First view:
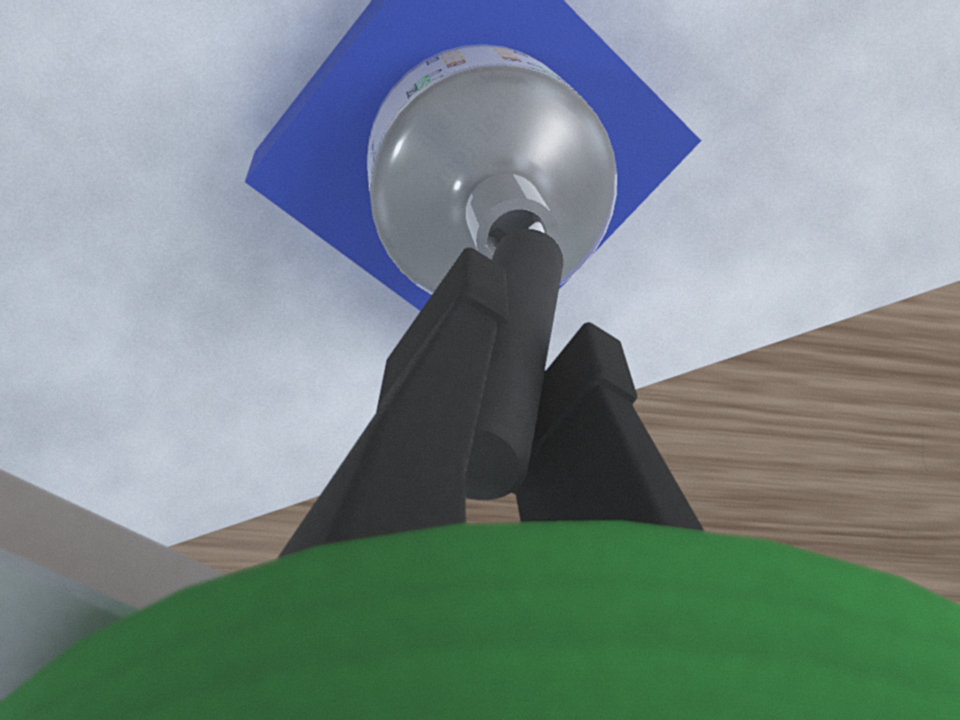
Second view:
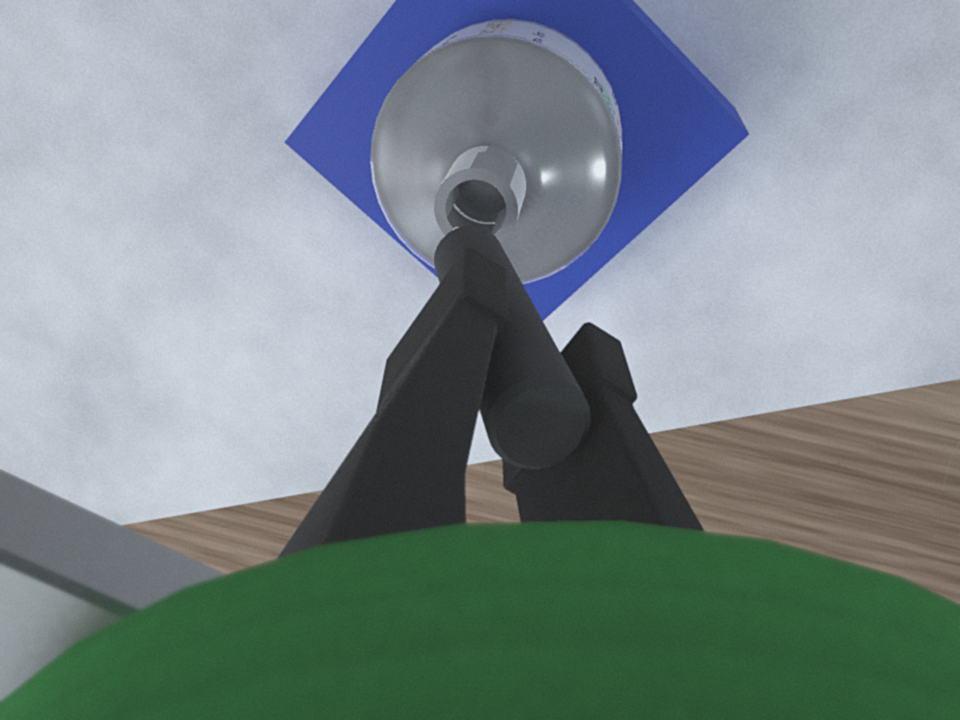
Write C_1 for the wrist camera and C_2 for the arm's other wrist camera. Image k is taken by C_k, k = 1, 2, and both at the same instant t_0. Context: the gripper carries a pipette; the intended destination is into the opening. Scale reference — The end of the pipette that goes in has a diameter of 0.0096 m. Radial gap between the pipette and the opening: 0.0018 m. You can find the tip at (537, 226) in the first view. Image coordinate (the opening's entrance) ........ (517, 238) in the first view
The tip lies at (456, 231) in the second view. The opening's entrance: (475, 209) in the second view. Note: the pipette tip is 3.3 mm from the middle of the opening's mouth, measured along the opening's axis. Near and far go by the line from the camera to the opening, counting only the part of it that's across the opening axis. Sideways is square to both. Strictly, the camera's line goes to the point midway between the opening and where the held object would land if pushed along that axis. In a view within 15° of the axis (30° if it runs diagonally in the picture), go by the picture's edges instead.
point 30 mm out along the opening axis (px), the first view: (545, 295)
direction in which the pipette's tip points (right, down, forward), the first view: [0.15, -0.51, 0.85]
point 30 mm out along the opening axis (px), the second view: (452, 262)
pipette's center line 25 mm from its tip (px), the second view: (474, 272)
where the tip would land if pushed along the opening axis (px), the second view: (459, 226)
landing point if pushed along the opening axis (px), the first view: (534, 221)
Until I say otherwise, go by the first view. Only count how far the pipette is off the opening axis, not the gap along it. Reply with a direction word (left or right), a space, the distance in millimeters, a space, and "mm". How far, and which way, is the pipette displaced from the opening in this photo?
right 4.9 mm
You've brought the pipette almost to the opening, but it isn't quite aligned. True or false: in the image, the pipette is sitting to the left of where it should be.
False
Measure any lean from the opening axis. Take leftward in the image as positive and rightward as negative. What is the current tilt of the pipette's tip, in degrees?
-16°
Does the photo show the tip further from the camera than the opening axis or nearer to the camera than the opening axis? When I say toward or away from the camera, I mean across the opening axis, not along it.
nearer
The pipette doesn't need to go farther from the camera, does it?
Yes, it does.
